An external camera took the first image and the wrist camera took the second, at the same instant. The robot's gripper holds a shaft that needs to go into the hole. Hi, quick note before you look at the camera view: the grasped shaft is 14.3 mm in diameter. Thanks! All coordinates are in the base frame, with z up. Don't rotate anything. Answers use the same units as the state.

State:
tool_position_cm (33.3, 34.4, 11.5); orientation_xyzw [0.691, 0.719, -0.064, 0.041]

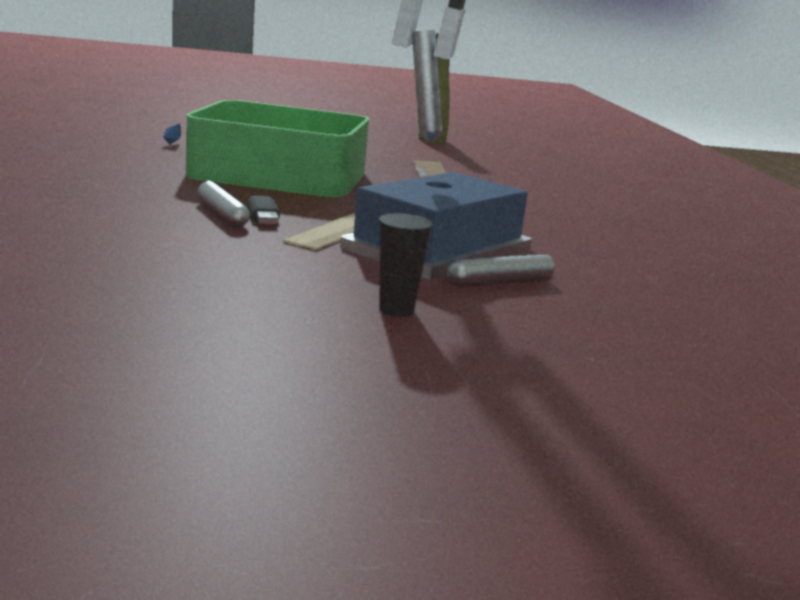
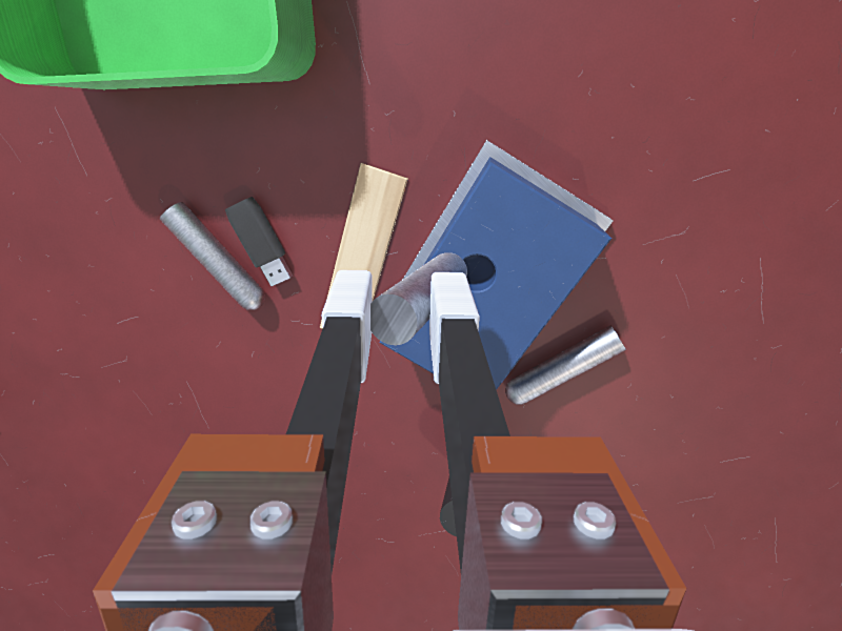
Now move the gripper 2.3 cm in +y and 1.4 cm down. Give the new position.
(33.3, 36.7, 10.1)
